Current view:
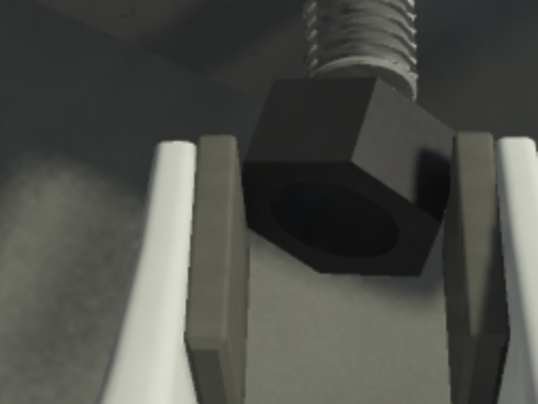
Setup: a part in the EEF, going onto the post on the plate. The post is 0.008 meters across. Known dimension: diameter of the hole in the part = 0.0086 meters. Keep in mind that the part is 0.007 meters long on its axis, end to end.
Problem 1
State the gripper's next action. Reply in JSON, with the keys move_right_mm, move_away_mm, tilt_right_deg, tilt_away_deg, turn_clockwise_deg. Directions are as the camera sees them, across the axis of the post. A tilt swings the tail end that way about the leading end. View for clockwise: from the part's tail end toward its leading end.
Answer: {"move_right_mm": 0.0, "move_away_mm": 0.0, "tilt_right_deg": 16, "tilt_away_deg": 0, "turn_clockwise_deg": 0}
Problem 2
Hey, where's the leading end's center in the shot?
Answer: (361, 136)
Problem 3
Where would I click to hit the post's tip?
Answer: (360, 96)
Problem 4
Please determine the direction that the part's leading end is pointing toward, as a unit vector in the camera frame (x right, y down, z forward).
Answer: [0.26, -0.77, 0.58]
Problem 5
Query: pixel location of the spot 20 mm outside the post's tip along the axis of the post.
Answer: (366, 368)
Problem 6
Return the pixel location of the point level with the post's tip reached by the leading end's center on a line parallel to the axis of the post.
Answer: (360, 96)
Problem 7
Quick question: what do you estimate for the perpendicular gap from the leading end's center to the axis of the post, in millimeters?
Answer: 0.0 mm
